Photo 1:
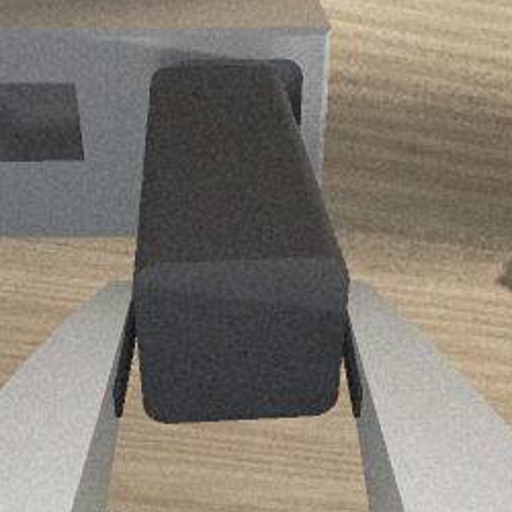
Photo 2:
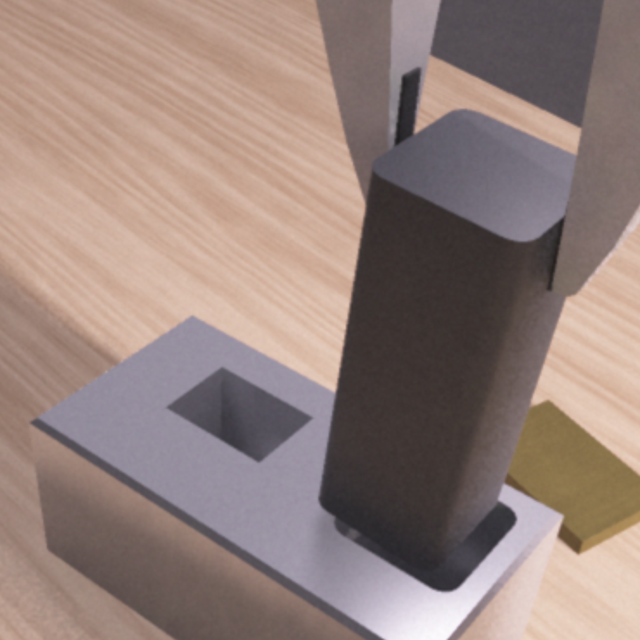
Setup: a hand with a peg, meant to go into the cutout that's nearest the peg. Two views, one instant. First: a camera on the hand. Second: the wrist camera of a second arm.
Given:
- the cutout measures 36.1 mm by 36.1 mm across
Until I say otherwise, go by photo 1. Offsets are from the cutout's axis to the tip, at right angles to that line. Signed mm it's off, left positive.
6 mm
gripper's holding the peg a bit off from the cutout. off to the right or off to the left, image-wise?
to the left
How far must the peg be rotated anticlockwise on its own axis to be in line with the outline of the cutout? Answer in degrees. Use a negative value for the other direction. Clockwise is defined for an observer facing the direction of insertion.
0
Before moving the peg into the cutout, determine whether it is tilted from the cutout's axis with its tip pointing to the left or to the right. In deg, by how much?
3° left
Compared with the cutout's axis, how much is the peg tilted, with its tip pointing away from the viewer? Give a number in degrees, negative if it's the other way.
-1
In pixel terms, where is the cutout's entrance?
(237, 121)
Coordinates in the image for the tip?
(216, 127)
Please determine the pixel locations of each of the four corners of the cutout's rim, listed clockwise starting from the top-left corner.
(170, 59), (303, 58), (298, 177), (176, 179)
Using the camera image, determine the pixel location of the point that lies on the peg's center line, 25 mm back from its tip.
(221, 167)
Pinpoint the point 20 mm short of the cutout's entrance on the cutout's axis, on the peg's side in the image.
(238, 151)
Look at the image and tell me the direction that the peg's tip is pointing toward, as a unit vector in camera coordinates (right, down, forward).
[-0.07, -0.52, 0.85]
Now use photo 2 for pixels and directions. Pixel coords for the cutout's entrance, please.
(426, 519)
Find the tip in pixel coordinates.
(409, 498)
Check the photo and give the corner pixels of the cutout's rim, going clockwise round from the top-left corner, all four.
(325, 525), (406, 449), (524, 514), (449, 599)
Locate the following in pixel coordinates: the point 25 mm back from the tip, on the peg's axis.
(426, 427)
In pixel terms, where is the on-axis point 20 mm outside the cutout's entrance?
(438, 462)
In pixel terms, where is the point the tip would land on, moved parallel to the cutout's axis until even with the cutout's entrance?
(407, 509)
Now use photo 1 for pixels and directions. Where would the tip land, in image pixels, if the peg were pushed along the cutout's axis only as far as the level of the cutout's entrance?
(216, 121)
